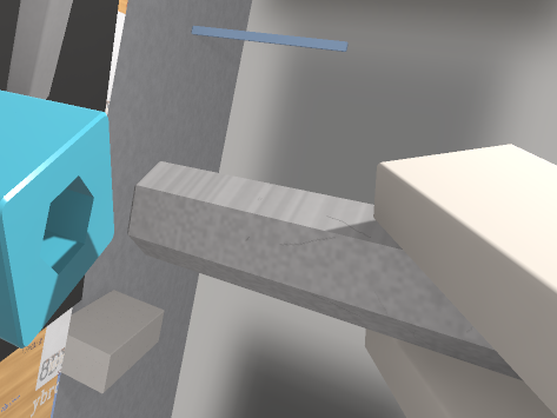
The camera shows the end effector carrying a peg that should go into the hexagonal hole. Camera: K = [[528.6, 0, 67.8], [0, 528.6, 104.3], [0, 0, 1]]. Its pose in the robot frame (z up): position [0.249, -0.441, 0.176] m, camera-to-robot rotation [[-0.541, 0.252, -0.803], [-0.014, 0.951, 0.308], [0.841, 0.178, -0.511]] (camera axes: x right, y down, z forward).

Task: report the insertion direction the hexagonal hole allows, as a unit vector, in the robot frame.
[0.00, 0.00, -1.00]
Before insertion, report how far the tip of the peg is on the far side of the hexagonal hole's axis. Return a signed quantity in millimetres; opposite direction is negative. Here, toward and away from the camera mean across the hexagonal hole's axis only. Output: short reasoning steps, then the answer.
Leading end at x=150, y=207, hexagonal hole at x=68, y=225
Gap along the axis ≈ 7.0 mm
Pushed straight in, it lands at x=98, y=191
Its miss has a component of 19.1 px away from the camera
Scale that way ≈ 3.66 px/mm
Offset = 19.1 / 3.66 = 5.2 mm
Answer: 5.2
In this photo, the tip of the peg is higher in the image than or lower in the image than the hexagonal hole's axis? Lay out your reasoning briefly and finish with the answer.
Leading end at x=150, y=207, hexagonal hole at x=68, y=225
Gap along the axis ≈ 7.0 mm
Pushed straight in, it lands at x=98, y=191
Its miss has a component of 40.8 px up in the image
Scale that way ≈ 8.37 px/mm
Offset = 40.8 / 8.37 = 4.9 mm
Answer: higher
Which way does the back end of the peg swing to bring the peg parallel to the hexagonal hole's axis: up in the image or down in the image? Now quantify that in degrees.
down, 1°
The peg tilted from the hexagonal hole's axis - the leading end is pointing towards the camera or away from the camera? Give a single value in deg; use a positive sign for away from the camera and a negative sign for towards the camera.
8
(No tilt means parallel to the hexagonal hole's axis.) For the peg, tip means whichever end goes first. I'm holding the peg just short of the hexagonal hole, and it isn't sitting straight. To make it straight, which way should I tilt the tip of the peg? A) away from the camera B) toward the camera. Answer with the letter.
B
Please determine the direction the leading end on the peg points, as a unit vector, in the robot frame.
[-0.10, 0.09, -0.99]
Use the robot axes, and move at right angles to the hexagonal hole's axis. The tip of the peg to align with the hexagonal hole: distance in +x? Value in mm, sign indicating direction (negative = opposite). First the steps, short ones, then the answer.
Move down in the image ≈ 4.9 mm, along [0.54, 0.84, 0.00]
Move away from the camera ≈ -5.2 mm, along [-0.84, 0.54, 0.00]
x: 4.9 × 0.54 + -5.2 × -0.84 = 7.0 mm
Answer: 7.0
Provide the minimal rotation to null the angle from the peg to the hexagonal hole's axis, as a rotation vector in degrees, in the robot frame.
[-5, -6, 0]
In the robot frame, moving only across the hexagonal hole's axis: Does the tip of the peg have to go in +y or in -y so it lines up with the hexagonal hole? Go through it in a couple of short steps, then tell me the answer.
Move down in the image ≈ 4.9 mm, along [0.54, 0.84, 0.00]
Move away from the camera ≈ -5.2 mm, along [-0.84, 0.54, 0.00]
y: 4.9 × 0.84 + -5.2 × 0.54 = 1.3 mm
Answer: +y
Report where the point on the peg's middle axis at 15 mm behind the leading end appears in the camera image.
x=279, y=241
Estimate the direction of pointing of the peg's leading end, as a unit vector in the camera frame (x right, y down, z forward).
[-0.78, -0.12, 0.61]
